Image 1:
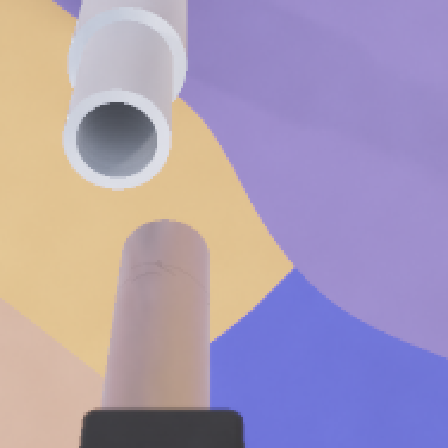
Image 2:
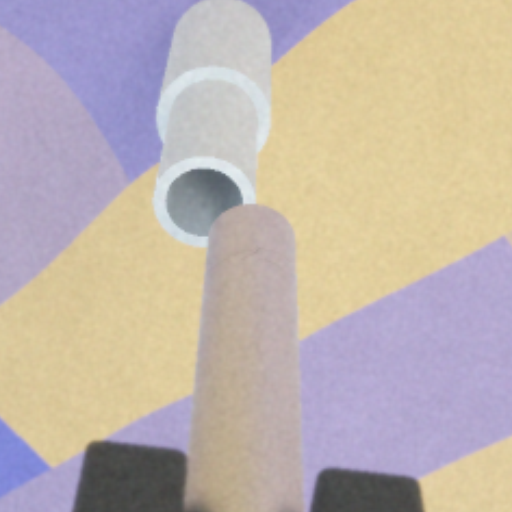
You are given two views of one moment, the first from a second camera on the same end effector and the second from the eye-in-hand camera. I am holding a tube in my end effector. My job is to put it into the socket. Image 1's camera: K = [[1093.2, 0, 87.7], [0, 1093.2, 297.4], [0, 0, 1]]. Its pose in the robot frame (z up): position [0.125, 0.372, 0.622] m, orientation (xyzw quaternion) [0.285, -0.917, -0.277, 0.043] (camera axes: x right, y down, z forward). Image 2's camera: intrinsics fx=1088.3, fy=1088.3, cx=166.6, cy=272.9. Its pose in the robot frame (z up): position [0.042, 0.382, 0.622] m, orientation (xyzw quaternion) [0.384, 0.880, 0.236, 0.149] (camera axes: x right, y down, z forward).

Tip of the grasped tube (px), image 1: (165, 258)
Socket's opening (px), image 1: (116, 140)
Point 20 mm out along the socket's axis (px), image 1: (106, 213)
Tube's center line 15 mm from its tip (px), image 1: (160, 330)
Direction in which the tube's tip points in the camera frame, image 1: [0.09, -0.53, 0.84]
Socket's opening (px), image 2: (204, 203)
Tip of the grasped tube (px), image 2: (251, 242)
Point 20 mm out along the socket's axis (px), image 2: (195, 281)
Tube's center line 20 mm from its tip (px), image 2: (248, 344)
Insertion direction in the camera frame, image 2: [0.08, -0.53, 0.84]
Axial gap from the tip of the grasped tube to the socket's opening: 20.2 mm
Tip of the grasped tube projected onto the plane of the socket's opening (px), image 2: (253, 165)
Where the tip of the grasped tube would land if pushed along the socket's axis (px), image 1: (168, 181)
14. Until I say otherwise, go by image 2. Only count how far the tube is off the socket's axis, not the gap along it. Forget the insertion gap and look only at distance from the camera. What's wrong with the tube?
Too close to the camera.
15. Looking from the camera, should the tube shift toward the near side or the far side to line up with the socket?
Far side
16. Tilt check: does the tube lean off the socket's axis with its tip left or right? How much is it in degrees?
0°
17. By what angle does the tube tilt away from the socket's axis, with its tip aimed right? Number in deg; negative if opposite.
0
